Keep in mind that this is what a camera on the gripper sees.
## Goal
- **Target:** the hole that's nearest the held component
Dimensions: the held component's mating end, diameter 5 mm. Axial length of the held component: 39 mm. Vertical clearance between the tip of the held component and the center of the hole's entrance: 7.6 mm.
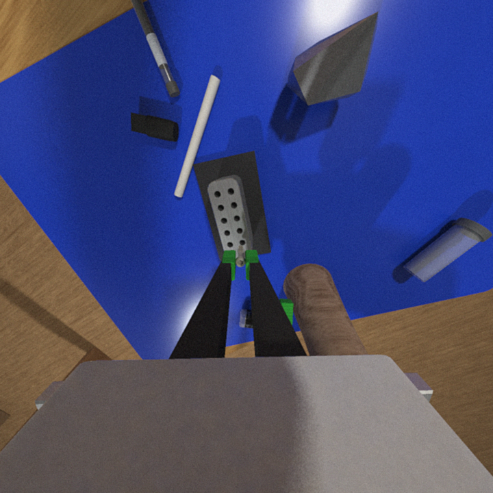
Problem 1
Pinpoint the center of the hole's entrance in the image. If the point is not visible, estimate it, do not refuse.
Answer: [242, 242]

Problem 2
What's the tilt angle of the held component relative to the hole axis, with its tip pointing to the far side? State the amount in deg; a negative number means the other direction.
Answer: 6

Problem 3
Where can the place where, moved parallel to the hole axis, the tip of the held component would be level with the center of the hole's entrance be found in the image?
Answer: [241, 244]

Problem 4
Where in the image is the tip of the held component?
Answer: [240, 247]

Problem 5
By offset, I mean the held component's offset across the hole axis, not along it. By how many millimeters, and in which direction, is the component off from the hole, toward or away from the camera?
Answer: 2.3 mm away from the camera

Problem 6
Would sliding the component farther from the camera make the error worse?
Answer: Yes
